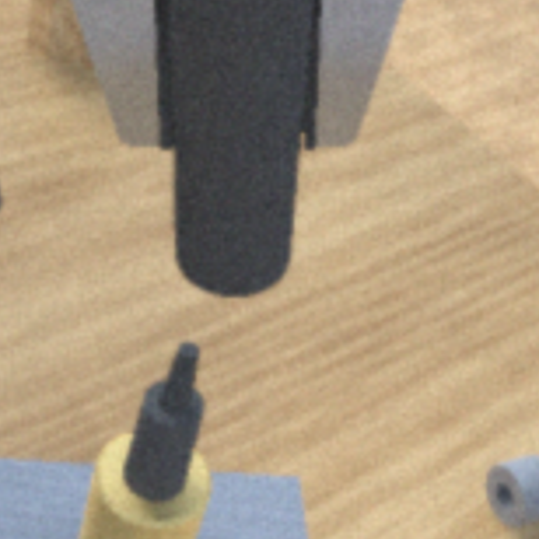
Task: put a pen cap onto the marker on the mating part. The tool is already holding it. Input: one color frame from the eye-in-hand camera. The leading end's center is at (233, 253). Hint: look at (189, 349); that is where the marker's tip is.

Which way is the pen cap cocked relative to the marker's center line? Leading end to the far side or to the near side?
far side

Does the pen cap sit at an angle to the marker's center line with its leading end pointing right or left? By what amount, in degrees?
right, 9°

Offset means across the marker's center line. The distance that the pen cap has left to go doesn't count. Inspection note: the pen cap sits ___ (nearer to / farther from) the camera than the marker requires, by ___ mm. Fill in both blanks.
Nearer to, 10.1 mm

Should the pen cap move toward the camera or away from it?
away

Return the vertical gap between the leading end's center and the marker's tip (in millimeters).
26.4 mm

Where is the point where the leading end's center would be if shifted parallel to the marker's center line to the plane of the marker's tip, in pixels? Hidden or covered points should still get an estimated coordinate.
(186, 413)

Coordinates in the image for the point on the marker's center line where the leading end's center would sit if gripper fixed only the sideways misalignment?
(233, 190)

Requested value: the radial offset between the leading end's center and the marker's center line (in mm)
10.3 mm
